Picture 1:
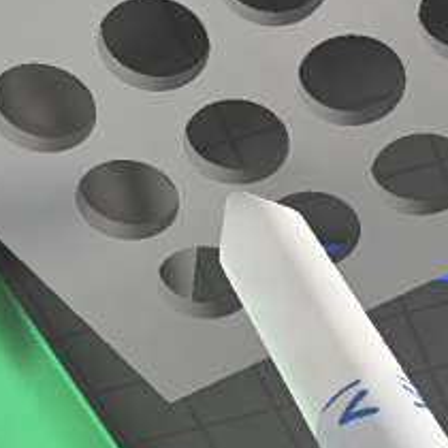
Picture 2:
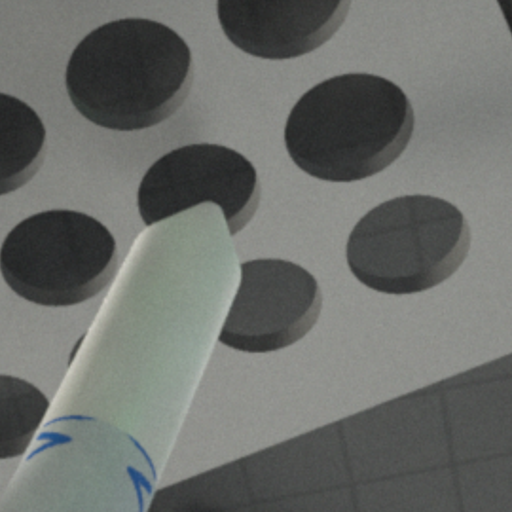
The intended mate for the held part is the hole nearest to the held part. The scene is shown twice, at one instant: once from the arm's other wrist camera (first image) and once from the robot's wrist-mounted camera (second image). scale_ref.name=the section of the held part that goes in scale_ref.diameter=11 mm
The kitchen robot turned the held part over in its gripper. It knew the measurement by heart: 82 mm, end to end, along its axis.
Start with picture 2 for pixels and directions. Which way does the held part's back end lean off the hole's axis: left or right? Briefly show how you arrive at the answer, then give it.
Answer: Tip at (209, 213)
30 mm back along its center line: (127, 390)
If it were straight, that would be at (257, 399)
The difference has a component of 124.2 px left
At about 11.45 px/mm, that's 124.2 / 11.45 = 10.8 mm
Its back end leans asin(10.8 / 30) = 21° that way, so its tip points right
=> Left
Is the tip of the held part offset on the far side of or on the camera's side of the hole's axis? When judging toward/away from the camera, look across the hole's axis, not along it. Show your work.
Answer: Picture 2: tip at (209, 213), hole at (198, 195)
Picture 1: tip at (236, 199), hole at (236, 142)
Let g be the gap along the axis, d the offset away from picture 2's camera, and s the offset to the right in picture 2
s ≈ 0.7 mm
In picture 2 it looks 2.0 mm out along the axis: 0.55 g + 0.83 d = 2.0
In picture 1 it looks 6.9 mm out along the axis: 0.59 g - 0.73 d + 0.35 s = 6.9
Solving: g = 7.8 mm, d = -2.8 mm
=> Camera's side
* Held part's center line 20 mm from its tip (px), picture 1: (294, 296)
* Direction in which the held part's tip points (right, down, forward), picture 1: [-0.39, -0.53, 0.75]
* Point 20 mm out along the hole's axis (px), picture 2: (226, 305)
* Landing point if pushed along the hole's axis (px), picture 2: (199, 173)
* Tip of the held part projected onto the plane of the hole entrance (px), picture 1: (239, 161)
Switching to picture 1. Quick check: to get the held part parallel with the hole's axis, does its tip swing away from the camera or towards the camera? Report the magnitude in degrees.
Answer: 5 deg towards
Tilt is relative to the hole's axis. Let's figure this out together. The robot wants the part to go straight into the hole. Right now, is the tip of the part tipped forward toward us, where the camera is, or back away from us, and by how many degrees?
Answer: Back away from us, 5 degrees.
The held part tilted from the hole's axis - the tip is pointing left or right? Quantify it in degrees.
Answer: 21 deg left
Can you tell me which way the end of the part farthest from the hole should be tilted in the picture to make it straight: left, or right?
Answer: Left
